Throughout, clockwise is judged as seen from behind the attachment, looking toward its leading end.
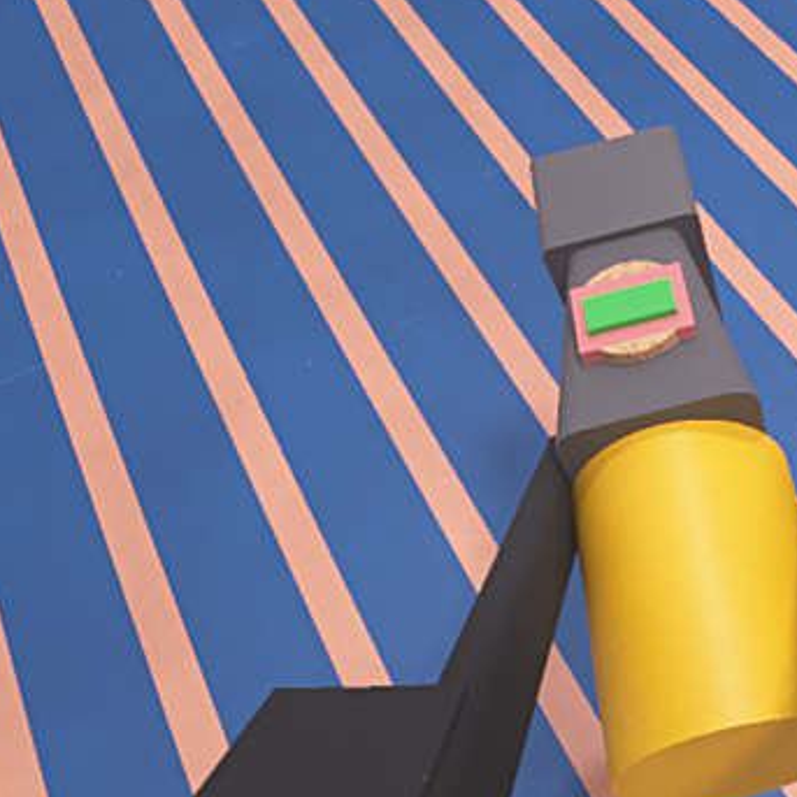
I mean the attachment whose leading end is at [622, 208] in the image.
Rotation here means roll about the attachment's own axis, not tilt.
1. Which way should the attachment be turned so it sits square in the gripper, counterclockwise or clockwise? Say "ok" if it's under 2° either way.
Clockwise
